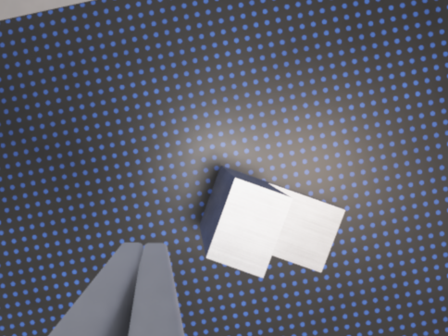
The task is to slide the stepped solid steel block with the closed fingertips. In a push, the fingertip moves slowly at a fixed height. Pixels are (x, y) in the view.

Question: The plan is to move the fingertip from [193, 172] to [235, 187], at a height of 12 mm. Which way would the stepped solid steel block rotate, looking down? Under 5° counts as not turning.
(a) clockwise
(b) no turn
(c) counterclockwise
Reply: a
